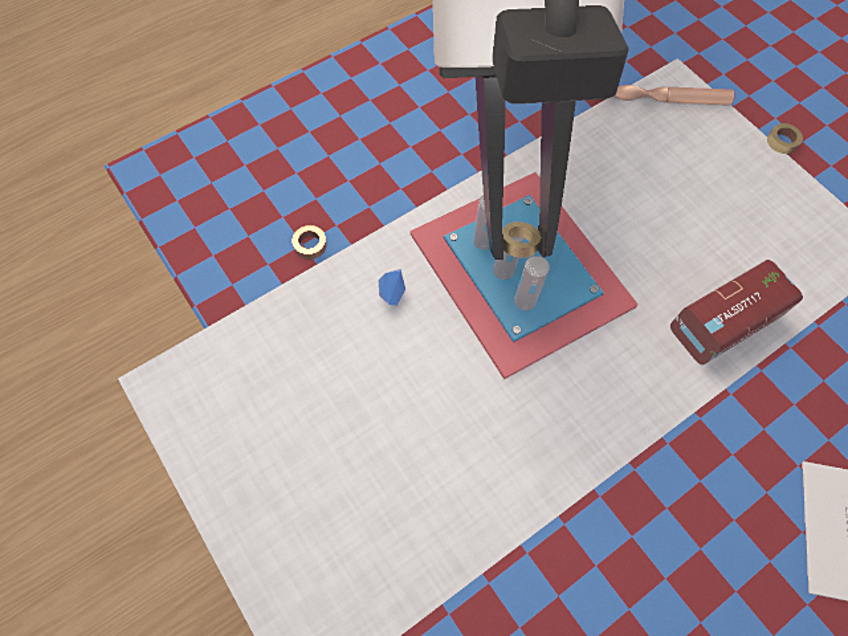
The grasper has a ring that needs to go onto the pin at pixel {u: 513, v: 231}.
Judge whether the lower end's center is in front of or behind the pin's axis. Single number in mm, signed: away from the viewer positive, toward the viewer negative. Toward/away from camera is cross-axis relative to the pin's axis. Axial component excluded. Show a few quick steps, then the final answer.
Lower end at (518, 244), pin at (513, 231)
Gap along the axis ≈ 7.5 mm
Pushed straight on, it lands at (517, 250)
Its miss has a component of 17.6 px toward the viewer
Scale that way ≈ 1.33 px/mm
Offset = 17.6 / 1.33 = 13.2 mm
=> -13.2
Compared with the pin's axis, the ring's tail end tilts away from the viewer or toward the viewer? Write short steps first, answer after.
If it were straight, the ring would be seen about 32° from end-on
It's seen about 50° from end-on
Its tail end leans 50 - 32 = 18° away from the viewer, so its lower end points toward the viewer
=> Away
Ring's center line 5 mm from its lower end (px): (520, 238)
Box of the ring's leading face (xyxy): [499, 232, 538, 258]
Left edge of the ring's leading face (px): (499, 240)
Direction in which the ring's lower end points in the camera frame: [-0.07, 0.66, 0.75]
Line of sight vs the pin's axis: 33°
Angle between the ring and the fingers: 23°
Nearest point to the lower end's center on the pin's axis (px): (515, 225)
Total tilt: 17°
